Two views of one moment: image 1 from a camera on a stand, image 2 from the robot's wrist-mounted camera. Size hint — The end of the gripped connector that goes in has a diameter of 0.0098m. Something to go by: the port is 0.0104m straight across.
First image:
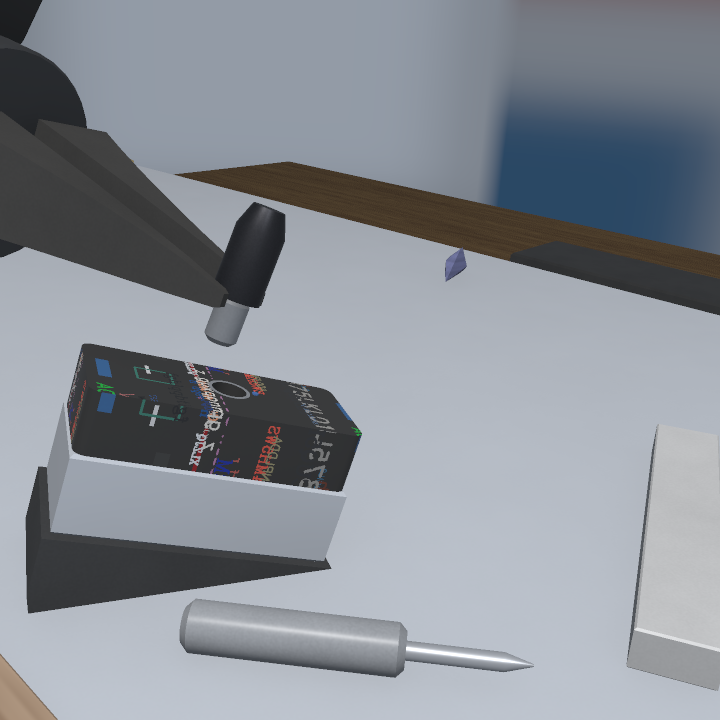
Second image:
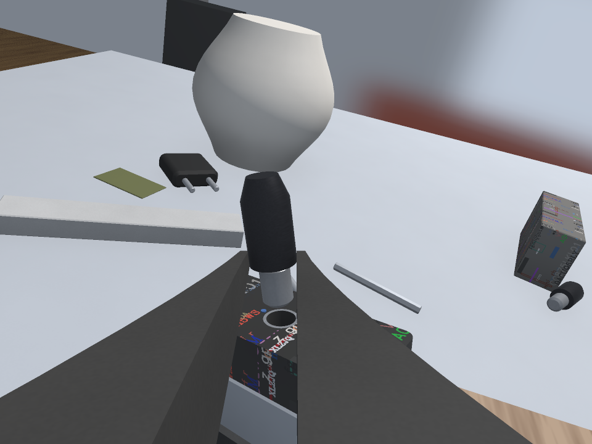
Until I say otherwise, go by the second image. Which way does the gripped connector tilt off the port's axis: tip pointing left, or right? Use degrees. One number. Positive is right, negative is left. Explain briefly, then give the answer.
Tip at (278, 302)
30 mm back along its center line: (266, 213)
If it were straight, that would be at (277, 212)
The difference has a component of 10.5 px left
At about 3.36 px/mm, that's 10.5 / 3.36 = 3.1 mm
Its back end leans asin(3.1 / 30) = 6° that way, so its tip points right
=> 6
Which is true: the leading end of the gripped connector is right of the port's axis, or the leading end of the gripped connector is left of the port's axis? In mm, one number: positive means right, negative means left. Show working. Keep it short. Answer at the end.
Tip at (278, 302), port at (281, 318)
Gap along the axis ≈ 11.2 mm
Pushed straight in, it lands at (279, 332)
Its miss has a component of 2.2 px left
Scale that way ≈ 2.97 px/mm
Offset = 2.2 / 2.97 = 0.7 mm
=> -0.7
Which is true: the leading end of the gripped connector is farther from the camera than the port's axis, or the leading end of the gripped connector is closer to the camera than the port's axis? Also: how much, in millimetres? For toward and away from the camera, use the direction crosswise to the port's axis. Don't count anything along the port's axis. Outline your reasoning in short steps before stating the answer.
The second image: tip at (278, 302), port at (281, 318)
The first image: tip at (218, 342), port at (229, 389)
Let g be the gap along the axis, d the offset away from the second image's camera, and s the offset to the right in the second image
s ≈ -0.7 mm
In the second image it looks 5.0 mm out along the axis: 0.85 g + 0.52 d = 5.0
In the first image it looks -7.0 mm across the axis (right is positive): 0.84 d - 0.55 s = -7.0
Solving: g = 11.3 mm, d = -8.8 mm
=> 8.8 mm closer
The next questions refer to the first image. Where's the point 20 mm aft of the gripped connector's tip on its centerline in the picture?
(242, 278)
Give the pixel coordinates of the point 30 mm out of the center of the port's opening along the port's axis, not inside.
(258, 293)
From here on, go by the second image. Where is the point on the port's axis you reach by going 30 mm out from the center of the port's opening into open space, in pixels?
(280, 237)
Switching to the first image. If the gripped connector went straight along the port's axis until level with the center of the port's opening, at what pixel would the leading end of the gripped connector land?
(208, 376)
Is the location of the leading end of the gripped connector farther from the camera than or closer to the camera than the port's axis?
Farther
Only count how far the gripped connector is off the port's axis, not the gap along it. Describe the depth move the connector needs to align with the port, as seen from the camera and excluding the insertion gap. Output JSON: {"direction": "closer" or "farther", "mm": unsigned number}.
{"direction": "closer", "mm": 5.5}
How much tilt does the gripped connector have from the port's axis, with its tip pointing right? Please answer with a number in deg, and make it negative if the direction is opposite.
-4
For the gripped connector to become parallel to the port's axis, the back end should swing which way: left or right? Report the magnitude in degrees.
4 degrees left
